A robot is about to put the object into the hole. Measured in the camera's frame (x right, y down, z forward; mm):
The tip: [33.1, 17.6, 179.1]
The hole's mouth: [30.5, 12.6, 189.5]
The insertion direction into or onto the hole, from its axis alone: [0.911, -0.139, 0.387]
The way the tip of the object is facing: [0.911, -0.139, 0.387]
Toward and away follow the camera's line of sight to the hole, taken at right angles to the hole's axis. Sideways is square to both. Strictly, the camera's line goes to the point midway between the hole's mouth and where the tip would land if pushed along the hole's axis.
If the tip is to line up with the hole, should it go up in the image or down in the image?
Up
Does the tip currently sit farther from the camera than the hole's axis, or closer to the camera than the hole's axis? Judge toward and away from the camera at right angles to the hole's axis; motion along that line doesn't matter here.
Closer
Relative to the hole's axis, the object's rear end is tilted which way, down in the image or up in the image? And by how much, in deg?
0.0 deg
